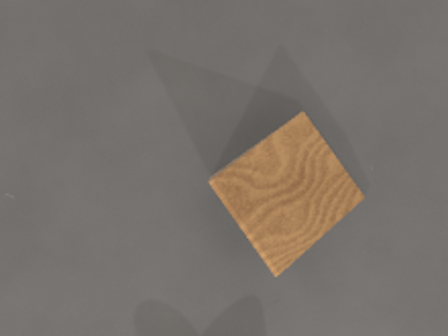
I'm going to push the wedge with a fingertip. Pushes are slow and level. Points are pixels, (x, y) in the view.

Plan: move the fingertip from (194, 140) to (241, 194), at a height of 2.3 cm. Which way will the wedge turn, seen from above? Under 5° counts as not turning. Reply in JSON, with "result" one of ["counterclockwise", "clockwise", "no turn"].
{"result": "counterclockwise"}
